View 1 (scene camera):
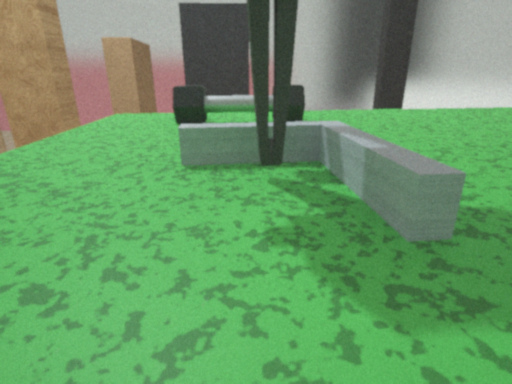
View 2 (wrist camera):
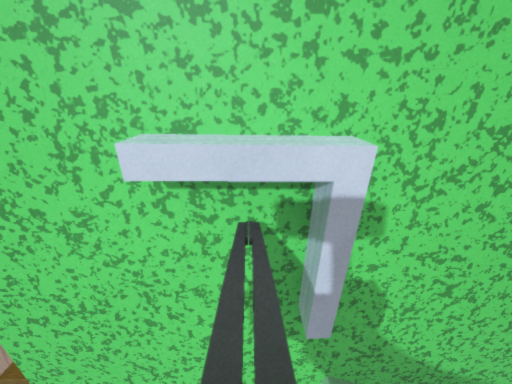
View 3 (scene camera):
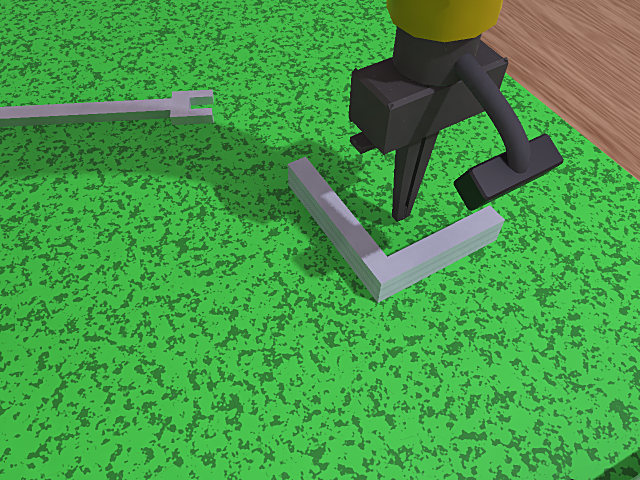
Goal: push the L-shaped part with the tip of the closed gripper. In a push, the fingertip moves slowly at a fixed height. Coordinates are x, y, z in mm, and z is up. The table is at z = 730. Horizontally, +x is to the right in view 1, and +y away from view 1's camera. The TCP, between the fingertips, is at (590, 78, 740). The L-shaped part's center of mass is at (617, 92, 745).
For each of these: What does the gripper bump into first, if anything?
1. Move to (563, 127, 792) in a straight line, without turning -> Nothing
